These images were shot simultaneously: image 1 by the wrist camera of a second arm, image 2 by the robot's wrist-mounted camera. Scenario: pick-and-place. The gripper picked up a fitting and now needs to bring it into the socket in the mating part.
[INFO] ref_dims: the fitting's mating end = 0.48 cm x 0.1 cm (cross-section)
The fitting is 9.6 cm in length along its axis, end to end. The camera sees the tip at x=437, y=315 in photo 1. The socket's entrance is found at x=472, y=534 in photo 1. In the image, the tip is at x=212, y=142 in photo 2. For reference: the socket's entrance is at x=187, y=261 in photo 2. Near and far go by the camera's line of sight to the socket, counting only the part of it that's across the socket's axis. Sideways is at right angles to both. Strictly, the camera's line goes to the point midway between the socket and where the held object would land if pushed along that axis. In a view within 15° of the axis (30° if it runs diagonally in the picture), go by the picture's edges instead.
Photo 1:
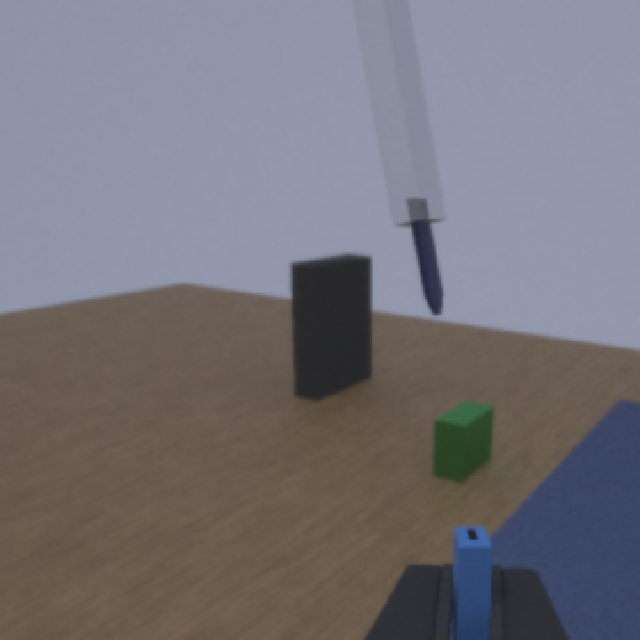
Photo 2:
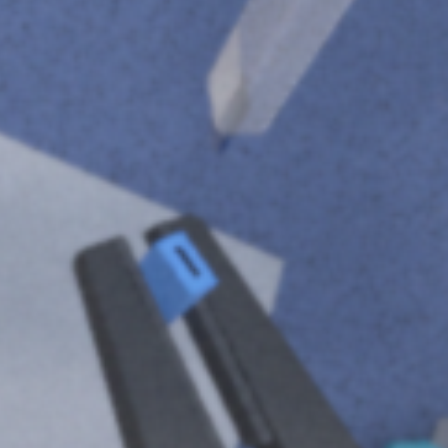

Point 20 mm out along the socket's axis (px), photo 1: x=476, y=386
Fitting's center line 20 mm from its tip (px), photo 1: x=409, y=163
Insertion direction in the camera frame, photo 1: [-0.03, 0.99, 0.16]
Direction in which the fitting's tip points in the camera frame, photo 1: [0.17, 0.97, 0.18]
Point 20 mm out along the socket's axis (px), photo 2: x=247, y=202
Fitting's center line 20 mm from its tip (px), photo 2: x=252, y=74
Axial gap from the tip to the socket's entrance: 29 mm
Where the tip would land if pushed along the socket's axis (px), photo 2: x=130, y=235
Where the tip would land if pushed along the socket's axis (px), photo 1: x=434, y=521

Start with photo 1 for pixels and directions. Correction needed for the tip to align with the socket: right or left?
Right

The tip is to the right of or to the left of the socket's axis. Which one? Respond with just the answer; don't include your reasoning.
Left

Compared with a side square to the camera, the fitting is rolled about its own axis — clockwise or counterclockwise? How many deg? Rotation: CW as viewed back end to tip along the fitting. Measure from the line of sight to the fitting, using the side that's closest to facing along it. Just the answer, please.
25.0° clockwise

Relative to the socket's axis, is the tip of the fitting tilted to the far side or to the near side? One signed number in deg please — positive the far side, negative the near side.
0.7

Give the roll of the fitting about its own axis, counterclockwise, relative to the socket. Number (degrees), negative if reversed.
-27.7

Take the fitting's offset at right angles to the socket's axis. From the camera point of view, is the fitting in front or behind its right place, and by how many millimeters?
Behind, 6 mm

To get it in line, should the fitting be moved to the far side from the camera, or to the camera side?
To the camera side, 6 mm.

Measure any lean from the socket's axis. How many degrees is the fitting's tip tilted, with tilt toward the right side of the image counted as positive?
11.3°

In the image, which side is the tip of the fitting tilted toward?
Right

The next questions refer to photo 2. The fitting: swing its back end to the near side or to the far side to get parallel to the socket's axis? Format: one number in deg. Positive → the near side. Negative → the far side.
-10.8

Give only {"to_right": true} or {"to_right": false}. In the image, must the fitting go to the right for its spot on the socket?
{"to_right": true}

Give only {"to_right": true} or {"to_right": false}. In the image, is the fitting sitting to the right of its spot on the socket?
{"to_right": false}
